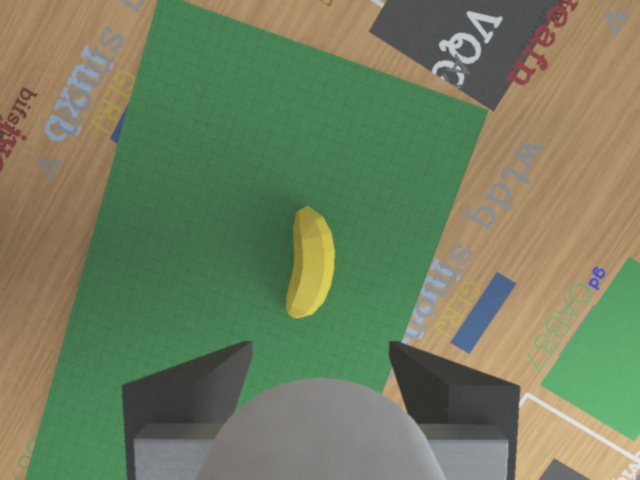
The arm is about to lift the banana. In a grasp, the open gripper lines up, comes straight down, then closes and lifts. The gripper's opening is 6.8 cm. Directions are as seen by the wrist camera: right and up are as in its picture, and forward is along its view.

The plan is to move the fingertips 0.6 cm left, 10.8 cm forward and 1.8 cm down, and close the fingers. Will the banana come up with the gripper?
No

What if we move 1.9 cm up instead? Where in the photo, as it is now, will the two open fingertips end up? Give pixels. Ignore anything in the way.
(252, 311) and (388, 311)

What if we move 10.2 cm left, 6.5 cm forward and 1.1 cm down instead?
(138, 327) and (228, 327)
